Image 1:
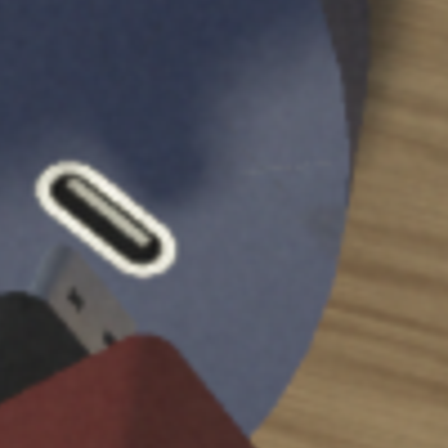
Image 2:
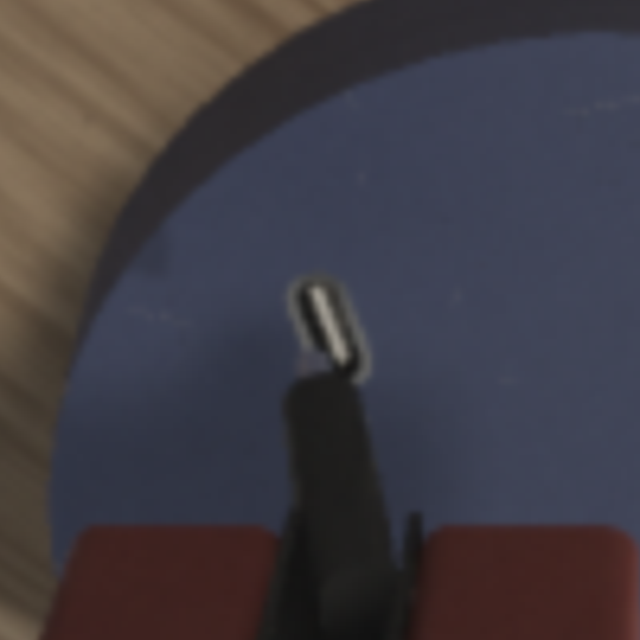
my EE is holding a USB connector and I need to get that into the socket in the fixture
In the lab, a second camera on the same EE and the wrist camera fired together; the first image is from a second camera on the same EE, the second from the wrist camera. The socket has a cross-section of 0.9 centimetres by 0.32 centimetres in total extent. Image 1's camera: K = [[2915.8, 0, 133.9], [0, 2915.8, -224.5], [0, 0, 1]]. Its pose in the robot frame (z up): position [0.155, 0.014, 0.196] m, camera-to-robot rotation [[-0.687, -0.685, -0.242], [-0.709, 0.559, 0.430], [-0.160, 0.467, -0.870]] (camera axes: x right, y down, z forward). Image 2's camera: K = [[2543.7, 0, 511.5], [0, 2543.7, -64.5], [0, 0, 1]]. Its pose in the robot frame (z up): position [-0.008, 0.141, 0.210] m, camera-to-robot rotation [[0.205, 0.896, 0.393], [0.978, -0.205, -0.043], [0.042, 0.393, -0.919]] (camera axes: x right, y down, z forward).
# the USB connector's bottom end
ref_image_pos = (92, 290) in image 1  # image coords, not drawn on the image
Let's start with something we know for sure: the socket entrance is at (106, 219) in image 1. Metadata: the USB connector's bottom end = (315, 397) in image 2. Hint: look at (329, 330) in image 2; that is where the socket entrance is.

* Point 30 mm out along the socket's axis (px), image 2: (318, 581)
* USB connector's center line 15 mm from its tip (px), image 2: (339, 517)
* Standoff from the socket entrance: 8 mm
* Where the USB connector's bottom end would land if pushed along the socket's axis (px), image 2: (318, 335)
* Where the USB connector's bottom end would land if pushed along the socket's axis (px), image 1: (114, 210)
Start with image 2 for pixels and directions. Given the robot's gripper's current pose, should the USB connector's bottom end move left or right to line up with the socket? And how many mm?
1 mm right
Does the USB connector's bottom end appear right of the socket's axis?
No
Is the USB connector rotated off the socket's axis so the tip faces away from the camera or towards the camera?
Away
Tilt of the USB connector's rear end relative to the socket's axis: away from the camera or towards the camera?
Towards
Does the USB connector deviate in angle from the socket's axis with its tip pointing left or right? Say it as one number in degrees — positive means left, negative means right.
7
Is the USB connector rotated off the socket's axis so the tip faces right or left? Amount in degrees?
7° left
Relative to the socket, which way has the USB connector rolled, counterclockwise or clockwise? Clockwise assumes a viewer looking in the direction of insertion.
Clockwise
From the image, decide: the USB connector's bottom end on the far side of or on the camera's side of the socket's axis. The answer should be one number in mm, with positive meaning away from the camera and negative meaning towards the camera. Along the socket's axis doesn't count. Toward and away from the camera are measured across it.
0
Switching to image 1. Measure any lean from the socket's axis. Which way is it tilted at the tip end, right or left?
right
